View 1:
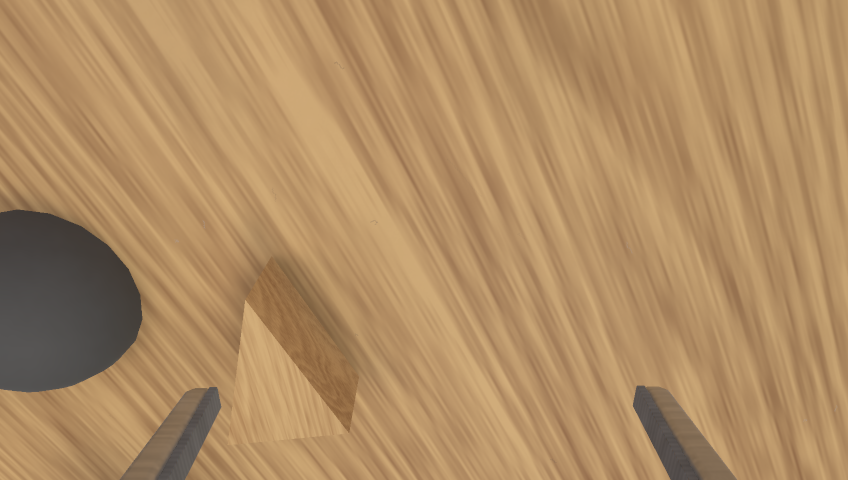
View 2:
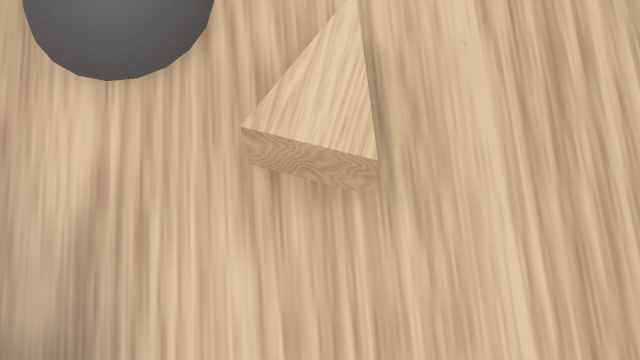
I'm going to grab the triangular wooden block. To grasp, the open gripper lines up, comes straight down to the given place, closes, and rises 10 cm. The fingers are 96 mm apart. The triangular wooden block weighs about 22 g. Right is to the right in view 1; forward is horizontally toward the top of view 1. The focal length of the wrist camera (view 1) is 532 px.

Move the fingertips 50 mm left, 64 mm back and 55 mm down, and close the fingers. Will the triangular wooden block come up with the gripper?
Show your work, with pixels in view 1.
Open fingertips: (163, 432) and (419, 431)
Their height above the table: 18 mm
Way in: clear.
Between the pads: nothing. They close 4 mm to the side of it.
Answer: No.

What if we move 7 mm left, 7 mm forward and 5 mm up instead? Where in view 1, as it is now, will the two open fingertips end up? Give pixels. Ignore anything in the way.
(173, 385) and (613, 383)

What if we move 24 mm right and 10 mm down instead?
(328, 369) and (714, 368)

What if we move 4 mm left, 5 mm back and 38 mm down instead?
(253, 324) and (571, 323)

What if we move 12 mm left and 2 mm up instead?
(166, 400) and (584, 399)

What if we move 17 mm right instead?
(293, 396) and (707, 394)

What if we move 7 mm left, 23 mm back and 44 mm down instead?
(256, 361) and (551, 360)
